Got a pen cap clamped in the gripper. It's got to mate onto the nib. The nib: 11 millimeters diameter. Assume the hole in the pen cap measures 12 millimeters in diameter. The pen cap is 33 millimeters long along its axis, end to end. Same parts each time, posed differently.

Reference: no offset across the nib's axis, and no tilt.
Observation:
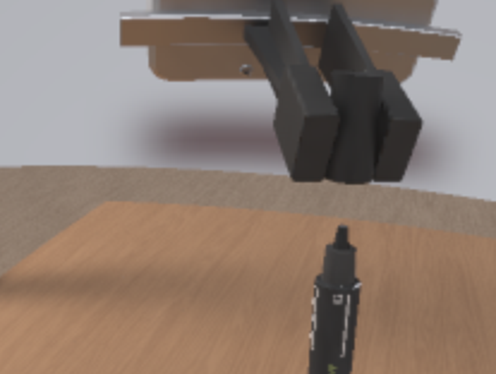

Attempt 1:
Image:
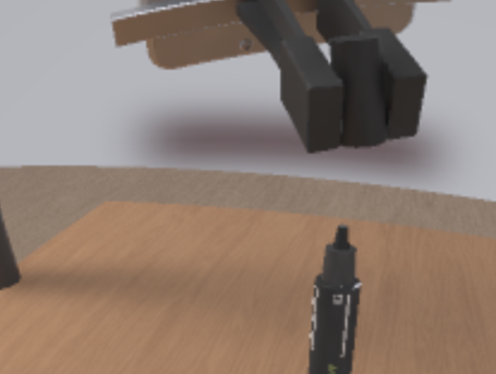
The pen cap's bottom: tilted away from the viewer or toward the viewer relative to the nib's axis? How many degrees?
away, 6°

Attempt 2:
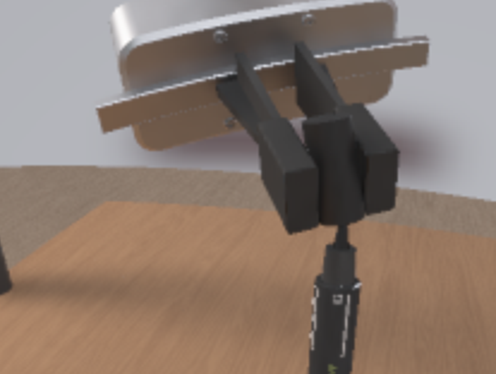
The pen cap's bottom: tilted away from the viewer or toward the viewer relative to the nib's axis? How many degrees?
away, 2°

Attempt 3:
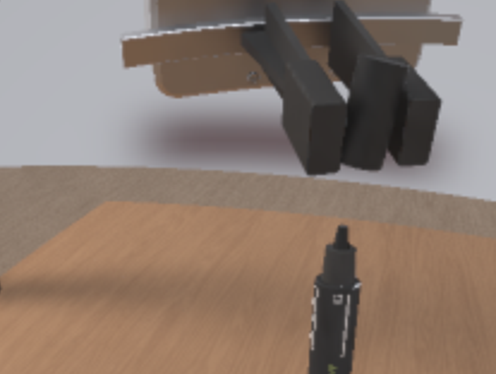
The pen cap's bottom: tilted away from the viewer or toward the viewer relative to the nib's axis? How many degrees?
away, 1°
